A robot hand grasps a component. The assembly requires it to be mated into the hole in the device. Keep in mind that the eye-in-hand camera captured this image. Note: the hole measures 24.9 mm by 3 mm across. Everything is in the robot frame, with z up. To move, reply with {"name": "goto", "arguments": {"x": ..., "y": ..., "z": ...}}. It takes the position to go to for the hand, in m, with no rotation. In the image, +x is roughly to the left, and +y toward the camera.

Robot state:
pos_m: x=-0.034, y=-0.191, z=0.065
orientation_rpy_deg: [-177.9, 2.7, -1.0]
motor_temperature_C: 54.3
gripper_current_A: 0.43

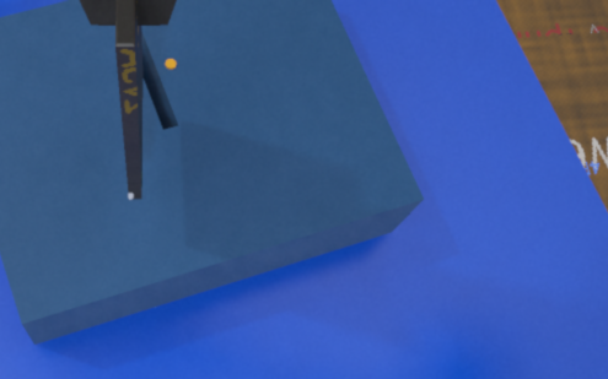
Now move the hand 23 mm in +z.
{"name": "goto", "arguments": {"x": -0.034, "y": -0.191, "z": 0.088}}
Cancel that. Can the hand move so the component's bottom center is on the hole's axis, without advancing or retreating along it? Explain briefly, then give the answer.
Now at x=-0.034, y=-0.191, z=0.065
Move by x=-0.003, y=-0.020, z=0.000
x: -0.034 - 0.003 = -0.037
y: -0.191 - 0.020 = -0.211
z: 0.065 + 0.000 = 0.065
Final answer: {"name": "goto", "arguments": {"x": -0.037, "y": -0.211, "z": 0.065}}
